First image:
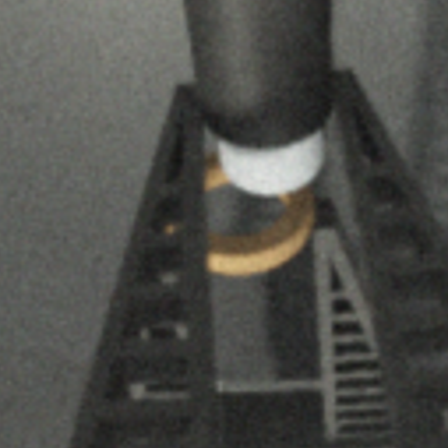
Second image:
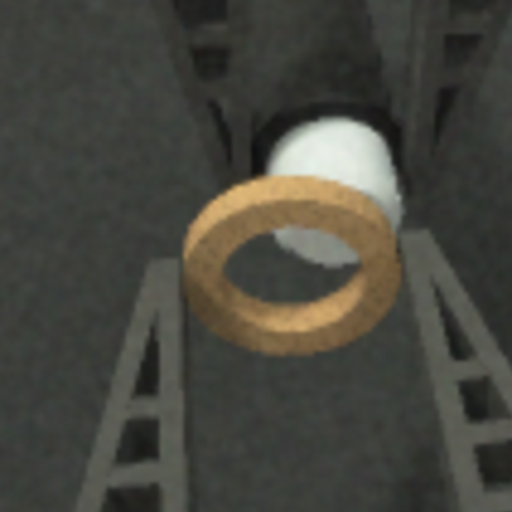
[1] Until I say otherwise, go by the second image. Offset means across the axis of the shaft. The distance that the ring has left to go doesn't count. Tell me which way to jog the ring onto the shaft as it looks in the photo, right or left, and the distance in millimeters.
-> Right, 7.2 millimeters
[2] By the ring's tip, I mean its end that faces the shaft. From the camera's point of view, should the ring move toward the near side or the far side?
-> Toward the far side.
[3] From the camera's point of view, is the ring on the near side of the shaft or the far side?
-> The near side.
